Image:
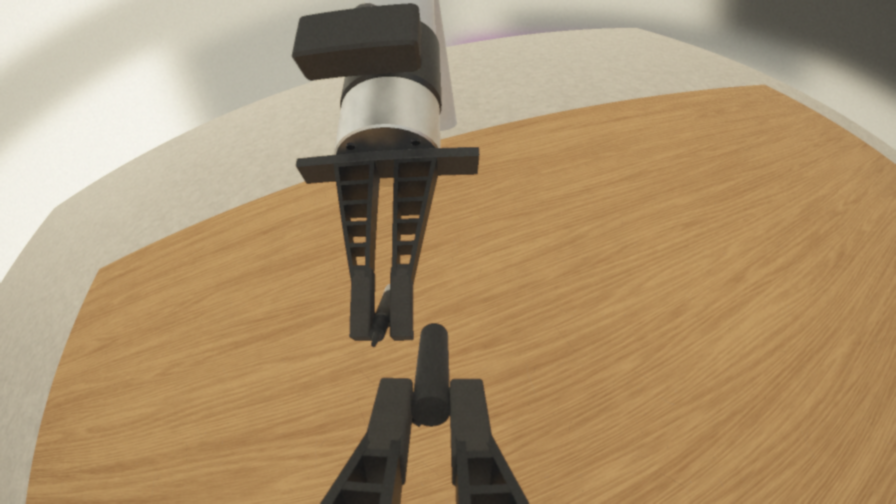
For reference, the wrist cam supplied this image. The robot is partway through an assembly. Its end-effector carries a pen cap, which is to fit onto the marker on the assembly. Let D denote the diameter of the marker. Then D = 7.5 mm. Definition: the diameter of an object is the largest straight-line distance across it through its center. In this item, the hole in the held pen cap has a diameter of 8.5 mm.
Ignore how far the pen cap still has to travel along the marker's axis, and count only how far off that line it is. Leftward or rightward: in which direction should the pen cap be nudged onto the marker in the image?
Leftward
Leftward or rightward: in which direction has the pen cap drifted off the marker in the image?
Rightward
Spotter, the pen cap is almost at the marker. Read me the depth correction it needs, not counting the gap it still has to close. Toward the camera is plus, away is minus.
-10.1 mm
